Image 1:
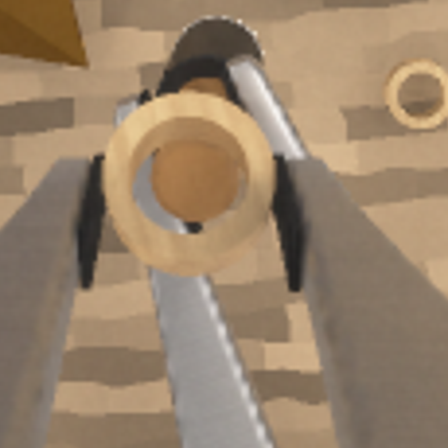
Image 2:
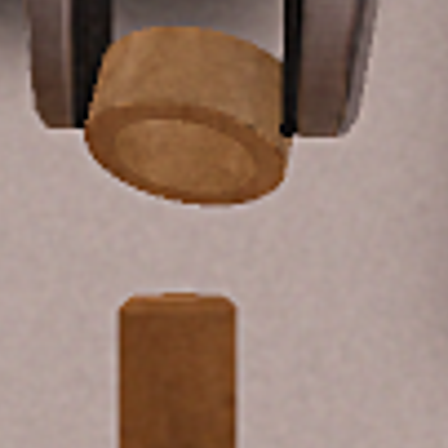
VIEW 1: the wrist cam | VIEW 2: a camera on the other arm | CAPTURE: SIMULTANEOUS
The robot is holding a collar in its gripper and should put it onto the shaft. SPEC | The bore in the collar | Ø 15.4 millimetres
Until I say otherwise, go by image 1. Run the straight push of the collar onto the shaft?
No. Swing the collar's tail end 30° down in the image, pivoting on its leading end. Move the collar 1.8 mm down in the image. Then slide it straight on.
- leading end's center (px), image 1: [189, 193]
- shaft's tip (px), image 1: [194, 180]
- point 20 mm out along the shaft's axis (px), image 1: [187, 217]
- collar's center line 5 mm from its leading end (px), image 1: [189, 183]
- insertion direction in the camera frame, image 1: [0.10, -0.07, 0.99]
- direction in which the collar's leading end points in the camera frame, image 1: [0.06, 0.44, 0.90]
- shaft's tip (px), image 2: [177, 297]
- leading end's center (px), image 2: [184, 157]
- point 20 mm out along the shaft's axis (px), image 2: [177, 108]
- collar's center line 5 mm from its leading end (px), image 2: [193, 117]
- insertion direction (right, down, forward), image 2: [0.01, 1.00, 0.08]
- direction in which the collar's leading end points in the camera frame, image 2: [-0.22, 0.90, -0.37]
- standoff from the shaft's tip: 14.8 mm
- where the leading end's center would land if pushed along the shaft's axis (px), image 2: [184, 296]
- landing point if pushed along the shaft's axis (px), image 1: [195, 168]
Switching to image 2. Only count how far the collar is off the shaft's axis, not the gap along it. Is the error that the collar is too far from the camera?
Yes
